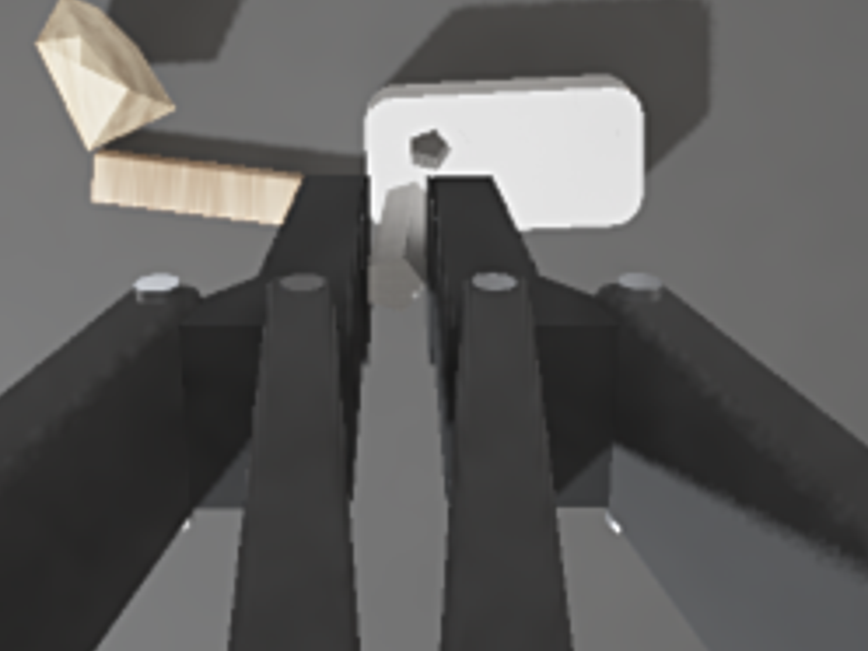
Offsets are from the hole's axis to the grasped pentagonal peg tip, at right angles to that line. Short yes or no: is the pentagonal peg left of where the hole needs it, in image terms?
Yes

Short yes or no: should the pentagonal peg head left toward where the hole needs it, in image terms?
No

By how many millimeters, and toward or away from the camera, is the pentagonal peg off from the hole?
1.4 mm away from the camera.

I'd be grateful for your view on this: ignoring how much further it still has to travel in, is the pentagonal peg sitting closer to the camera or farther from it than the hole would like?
farther

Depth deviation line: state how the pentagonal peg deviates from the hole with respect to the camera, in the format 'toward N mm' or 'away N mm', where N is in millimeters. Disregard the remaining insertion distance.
away 1.4 mm

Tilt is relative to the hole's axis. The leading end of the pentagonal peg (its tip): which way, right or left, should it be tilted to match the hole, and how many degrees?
Left, 3°

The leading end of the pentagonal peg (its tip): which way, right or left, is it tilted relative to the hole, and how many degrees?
Right, 3°

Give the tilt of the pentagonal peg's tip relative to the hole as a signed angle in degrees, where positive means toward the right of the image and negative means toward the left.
+3°
